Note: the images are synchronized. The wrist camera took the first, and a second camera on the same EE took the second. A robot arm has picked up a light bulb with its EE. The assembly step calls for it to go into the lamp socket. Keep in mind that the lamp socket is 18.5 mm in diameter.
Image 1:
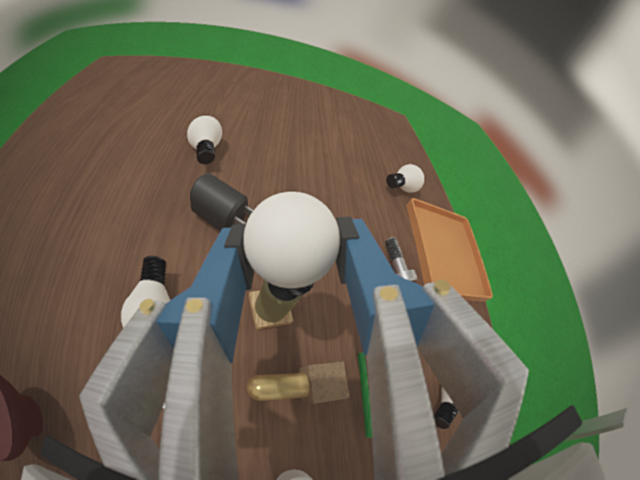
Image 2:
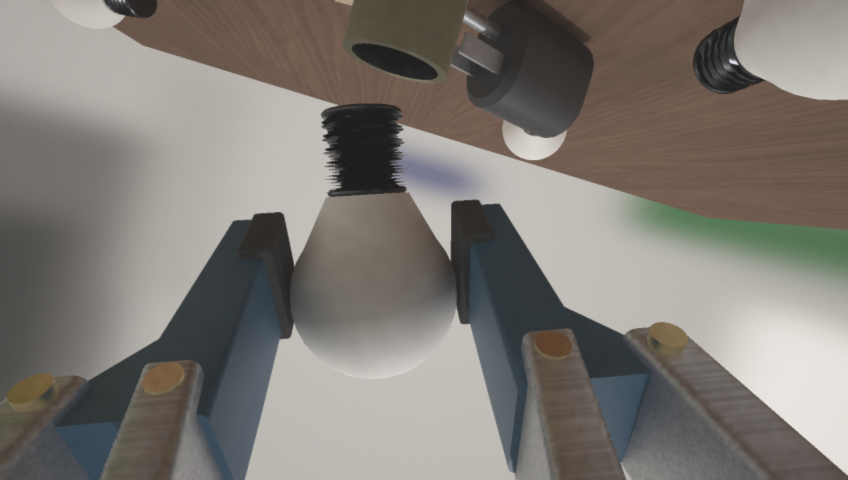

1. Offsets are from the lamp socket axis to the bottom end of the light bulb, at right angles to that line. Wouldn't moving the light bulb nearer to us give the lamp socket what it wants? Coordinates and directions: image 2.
No
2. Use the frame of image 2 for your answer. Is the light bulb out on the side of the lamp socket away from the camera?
No
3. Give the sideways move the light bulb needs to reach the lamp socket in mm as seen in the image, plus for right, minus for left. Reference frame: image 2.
+4 mm
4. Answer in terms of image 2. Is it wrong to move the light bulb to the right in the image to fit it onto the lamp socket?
No
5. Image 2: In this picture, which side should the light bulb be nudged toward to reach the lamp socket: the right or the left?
It should be nudged toward the right.
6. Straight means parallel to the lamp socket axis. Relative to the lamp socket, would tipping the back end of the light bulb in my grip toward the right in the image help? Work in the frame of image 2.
No
